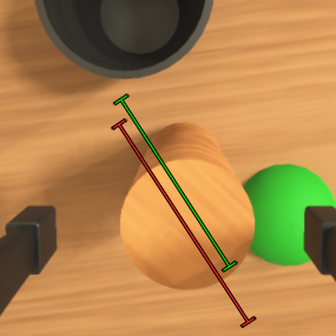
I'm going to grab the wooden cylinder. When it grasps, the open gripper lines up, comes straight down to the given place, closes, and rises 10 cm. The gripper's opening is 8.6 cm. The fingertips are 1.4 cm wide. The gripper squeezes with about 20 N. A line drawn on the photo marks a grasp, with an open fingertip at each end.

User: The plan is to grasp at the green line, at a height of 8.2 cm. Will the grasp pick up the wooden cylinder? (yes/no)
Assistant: yes
